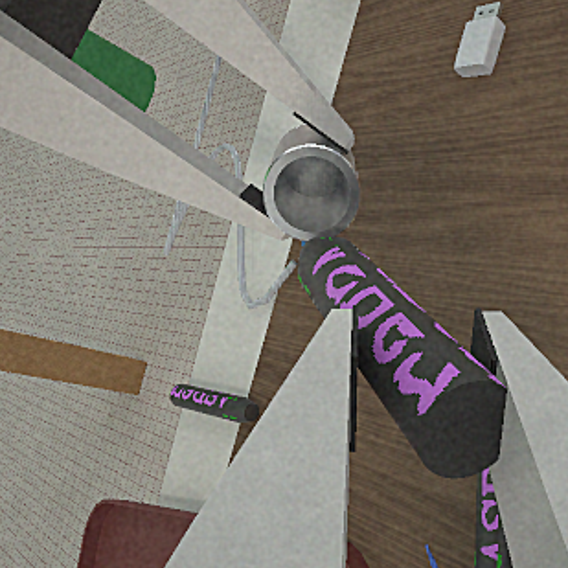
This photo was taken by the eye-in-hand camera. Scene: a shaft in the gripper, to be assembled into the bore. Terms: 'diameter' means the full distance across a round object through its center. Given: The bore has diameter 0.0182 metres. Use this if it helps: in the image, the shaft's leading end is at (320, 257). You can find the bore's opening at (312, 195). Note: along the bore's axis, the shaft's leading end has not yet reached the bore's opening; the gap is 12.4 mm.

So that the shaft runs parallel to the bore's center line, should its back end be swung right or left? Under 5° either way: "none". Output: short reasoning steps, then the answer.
Leading end at (320, 257)
50 mm back along its center line: (398, 347)
If it were straight, that would be at (320, 353)
The difference has a component of 78.7 px right
At about 6.2 px/mm, that's 78.7 / 6.2 = 12.7 mm
Its back end leans asin(12.7 / 50) = 15° that way, so its leading end points left
Answer: left
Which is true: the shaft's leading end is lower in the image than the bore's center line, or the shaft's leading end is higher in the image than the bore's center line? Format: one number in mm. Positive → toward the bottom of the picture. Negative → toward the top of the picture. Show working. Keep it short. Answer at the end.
Leading end at (320, 257), bore at (312, 195)
Gap along the axis ≈ 12.4 mm
Pushed straight in, it lands at (320, 241)
Its miss has a component of 46.6 px toward the bottom of the picture
Scale that way ≈ 4.06 px/mm
Offset = 46.6 / 4.06 = 11.5 mm
Answer: 11.5
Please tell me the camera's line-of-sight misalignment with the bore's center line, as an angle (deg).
13
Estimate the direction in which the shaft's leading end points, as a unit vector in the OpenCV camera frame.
[-0.33, -0.39, 0.86]
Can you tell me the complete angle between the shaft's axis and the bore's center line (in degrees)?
15
